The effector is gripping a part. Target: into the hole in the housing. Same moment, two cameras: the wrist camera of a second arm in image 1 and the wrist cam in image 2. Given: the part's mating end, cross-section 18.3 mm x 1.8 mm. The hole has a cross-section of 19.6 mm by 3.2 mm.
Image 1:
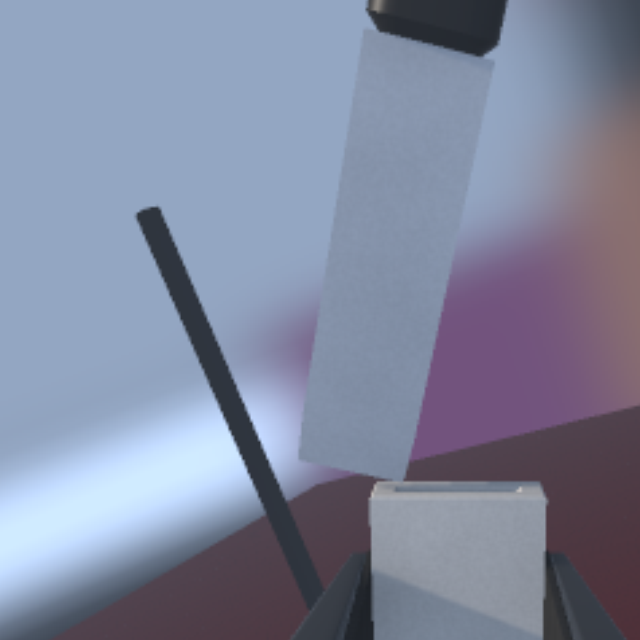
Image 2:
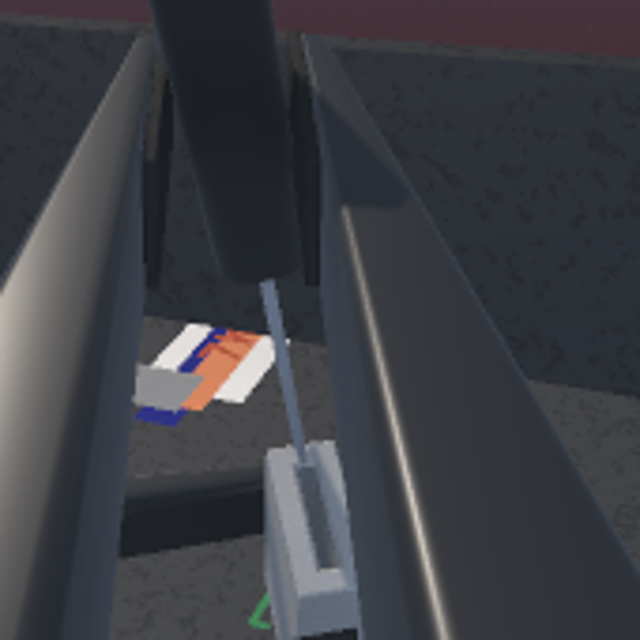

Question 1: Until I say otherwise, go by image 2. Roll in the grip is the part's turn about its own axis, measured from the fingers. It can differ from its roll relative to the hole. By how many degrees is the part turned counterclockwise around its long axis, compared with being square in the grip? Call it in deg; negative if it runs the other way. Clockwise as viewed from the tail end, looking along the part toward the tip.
9
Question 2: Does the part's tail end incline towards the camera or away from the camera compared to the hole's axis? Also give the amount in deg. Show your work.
Tip at [293, 416]
50 mm back along its center line: [265, 277]
If it were straight, that would be at [297, 211]
The difference has a component of 59.3 px towards the camera
At about 4.83 px/mm, that's 59.3 / 4.83 = 12.3 mm
Its tail end leans asin(12.3 / 50) = 14° that way, so its tip points away from the camera
Answer: towards, 14°
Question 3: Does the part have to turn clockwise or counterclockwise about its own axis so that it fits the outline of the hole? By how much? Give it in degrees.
0°
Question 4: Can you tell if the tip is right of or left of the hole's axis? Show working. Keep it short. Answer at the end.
Tip at [293, 416], hole at [317, 513]
Gap along the axis ≈ 3.2 mm
Pushed straight in, it lands at [293, 427]
Its miss has a component of 27.0 px left
Scale that way ≈ 5.84 px/mm
Offset = 27.0 / 5.84 = 4.6 mm
Answer: left
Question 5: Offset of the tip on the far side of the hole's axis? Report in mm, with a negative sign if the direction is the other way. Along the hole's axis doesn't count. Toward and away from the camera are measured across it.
17.1
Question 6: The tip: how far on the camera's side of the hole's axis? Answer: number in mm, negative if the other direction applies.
-17.1
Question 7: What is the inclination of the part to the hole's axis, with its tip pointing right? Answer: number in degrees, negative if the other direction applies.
5
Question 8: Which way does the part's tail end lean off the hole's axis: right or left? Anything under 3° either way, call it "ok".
left
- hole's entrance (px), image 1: [458, 488]
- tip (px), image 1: [351, 470]
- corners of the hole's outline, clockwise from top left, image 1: [399, 486], [516, 486], [517, 491], [398, 491]
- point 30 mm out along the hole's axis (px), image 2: [322, 399]
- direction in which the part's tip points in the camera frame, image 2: [0.11, 0.61, 0.78]
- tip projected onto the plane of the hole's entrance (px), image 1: [351, 489]
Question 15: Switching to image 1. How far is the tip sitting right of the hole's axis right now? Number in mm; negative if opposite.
-17.7
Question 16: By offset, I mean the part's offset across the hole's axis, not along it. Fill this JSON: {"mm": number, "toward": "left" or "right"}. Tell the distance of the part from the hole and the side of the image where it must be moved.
{"mm": 17.7, "toward": "right"}
